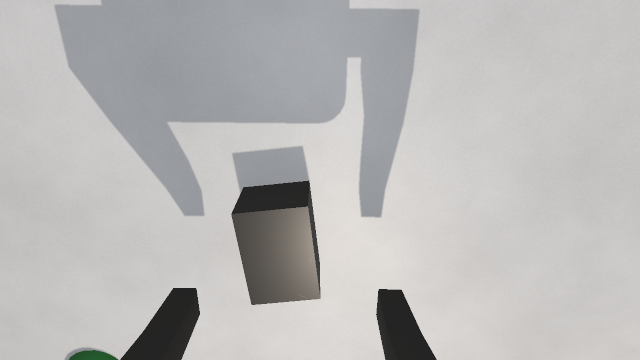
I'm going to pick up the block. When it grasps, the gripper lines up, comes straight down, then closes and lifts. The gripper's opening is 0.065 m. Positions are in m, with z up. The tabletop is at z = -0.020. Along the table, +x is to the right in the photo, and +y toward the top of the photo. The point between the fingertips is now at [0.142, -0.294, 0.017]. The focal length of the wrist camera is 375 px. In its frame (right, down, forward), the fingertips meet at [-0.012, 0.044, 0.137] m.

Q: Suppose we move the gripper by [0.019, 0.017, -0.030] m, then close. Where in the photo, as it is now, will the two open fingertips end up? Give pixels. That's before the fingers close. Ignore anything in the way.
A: [259, 219] and [413, 220]

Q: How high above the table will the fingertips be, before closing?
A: 0.006 m

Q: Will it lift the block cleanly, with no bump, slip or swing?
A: No.

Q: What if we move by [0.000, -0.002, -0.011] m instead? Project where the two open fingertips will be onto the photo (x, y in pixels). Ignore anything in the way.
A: [207, 286] and [372, 287]

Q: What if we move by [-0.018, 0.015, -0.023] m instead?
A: [166, 233] and [327, 234]

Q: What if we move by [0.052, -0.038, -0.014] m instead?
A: [336, 348] and [484, 349]
